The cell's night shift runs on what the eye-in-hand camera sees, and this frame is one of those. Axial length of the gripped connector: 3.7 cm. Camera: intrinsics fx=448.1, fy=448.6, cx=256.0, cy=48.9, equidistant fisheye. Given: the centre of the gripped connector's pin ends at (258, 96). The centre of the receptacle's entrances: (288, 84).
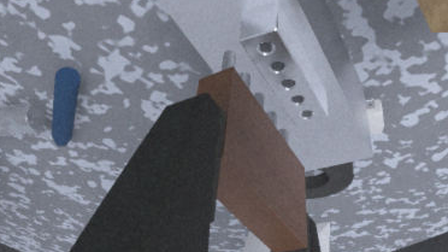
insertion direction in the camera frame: [0.03, -0.72, 0.70]
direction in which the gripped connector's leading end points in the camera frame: [0.03, -0.61, 0.79]
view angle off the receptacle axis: 50 degrees
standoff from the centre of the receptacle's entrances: 7 mm
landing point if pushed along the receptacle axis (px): (259, 76)
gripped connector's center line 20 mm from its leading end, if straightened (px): (255, 160)

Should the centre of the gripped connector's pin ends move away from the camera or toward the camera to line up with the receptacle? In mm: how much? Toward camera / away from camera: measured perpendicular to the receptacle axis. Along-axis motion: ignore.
3 mm away

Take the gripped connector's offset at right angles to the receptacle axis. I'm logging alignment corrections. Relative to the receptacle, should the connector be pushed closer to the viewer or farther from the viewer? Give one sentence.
It should be pushed farther from the viewer.

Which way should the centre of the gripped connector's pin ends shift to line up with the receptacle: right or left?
right

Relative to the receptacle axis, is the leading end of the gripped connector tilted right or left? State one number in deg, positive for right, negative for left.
0

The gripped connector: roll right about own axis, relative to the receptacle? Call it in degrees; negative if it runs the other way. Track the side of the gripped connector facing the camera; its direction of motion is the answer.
-3

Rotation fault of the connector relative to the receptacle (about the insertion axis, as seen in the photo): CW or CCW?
CCW

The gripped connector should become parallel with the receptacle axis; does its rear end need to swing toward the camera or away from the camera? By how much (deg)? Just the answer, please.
8 degrees away

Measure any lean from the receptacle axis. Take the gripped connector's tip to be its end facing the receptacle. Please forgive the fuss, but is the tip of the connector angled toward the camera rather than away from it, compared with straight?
No
